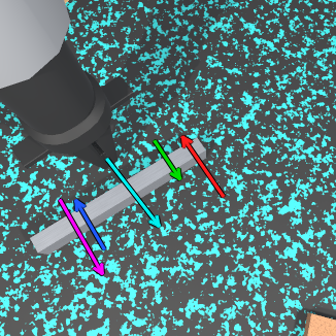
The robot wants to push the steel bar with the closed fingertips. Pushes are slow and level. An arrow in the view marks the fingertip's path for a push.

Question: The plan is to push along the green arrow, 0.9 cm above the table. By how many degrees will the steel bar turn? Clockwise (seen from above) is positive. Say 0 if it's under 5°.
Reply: 18
